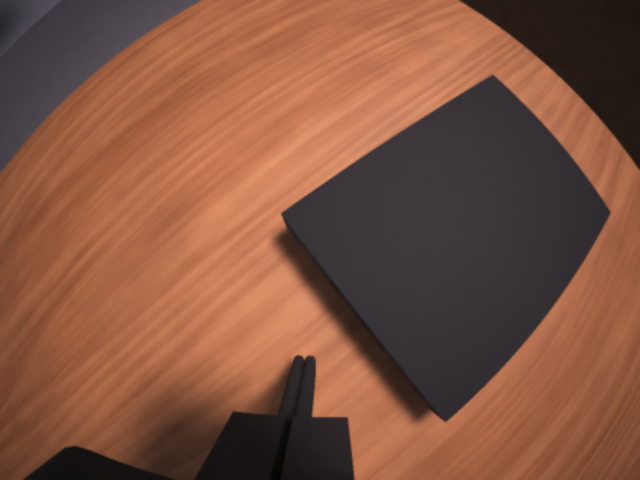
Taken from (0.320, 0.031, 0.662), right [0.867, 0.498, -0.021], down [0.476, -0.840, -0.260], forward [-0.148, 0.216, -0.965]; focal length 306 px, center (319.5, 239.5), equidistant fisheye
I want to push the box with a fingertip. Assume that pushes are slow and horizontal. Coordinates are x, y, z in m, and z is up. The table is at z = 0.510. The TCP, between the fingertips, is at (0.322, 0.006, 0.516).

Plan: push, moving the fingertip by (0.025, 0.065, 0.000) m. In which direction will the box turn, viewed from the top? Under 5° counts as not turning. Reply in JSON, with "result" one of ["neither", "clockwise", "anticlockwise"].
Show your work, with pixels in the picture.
The push goes from (304, 368) to (415, 276).
In the picture, it goes mostly right.
The center of mass is at (482, 216). Projected to the push's height, it's at (478, 219).
The push's line passes through the center of mass.
Pushing right, through the center of mass, slides it with almost no turn.
Answer: {"result": "neither"}
